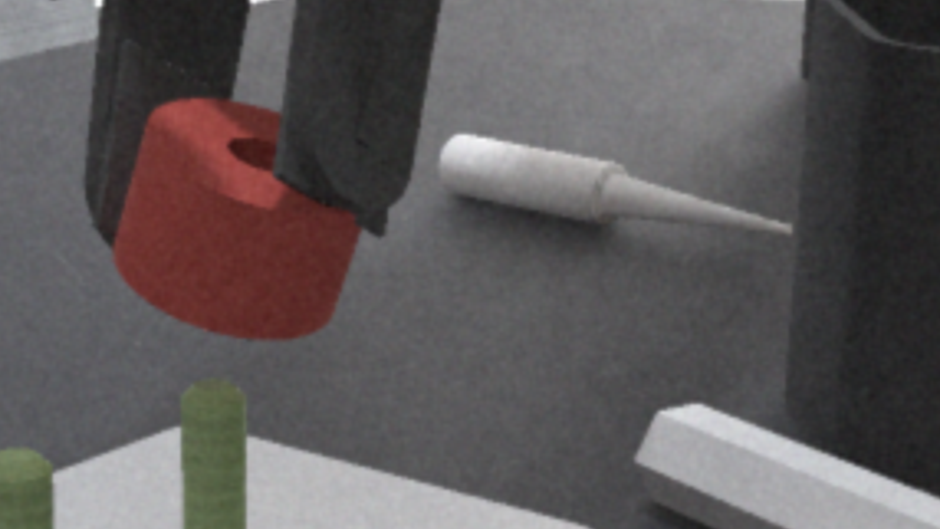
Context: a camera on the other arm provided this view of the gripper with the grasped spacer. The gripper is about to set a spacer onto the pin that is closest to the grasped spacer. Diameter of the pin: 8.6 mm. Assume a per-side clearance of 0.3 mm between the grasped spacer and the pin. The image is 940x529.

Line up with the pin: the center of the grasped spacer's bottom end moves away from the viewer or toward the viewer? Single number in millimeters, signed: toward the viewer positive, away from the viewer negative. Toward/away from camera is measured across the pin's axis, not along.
5.7

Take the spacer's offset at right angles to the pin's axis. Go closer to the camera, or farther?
Closer.

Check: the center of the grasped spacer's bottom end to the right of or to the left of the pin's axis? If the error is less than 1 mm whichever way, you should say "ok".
right

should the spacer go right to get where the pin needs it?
no

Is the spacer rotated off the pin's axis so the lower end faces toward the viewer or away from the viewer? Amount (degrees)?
away, 14°

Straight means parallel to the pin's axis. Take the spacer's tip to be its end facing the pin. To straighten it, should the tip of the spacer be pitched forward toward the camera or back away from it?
The tip should be pitched forward toward the camera.

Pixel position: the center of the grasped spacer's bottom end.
(224,279)

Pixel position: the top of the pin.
(213,384)

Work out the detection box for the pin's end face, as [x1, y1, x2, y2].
[194, 378, 232, 390]

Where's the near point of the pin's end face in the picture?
(213,390)

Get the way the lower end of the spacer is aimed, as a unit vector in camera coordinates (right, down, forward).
[-0.31, 0.83, 0.47]

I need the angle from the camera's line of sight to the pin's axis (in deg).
72°

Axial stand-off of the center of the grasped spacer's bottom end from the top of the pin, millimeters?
12.7 mm

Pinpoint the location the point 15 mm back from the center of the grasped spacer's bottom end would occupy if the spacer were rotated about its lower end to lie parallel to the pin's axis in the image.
(223,168)

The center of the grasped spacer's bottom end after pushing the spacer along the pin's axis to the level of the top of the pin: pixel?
(225,371)
